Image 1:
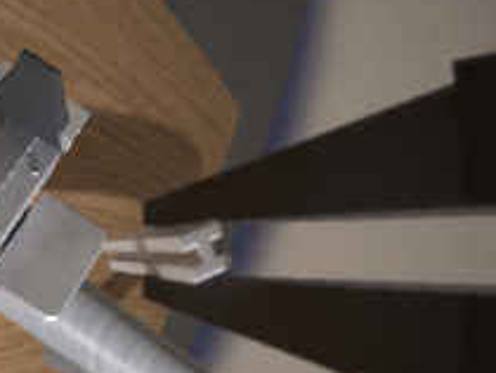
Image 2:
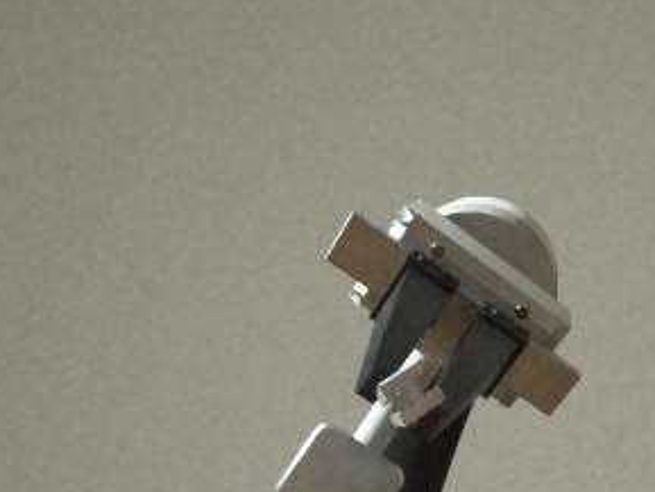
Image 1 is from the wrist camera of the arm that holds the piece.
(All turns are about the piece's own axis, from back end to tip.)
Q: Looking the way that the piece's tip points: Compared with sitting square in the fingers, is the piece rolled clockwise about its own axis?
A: No

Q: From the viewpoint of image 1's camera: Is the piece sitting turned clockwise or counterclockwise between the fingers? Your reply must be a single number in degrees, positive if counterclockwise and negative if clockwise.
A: 21

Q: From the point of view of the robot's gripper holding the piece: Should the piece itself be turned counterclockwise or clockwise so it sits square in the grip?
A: Clockwise

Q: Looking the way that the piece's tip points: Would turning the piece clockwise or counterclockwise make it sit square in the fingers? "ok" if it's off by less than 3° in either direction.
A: Clockwise
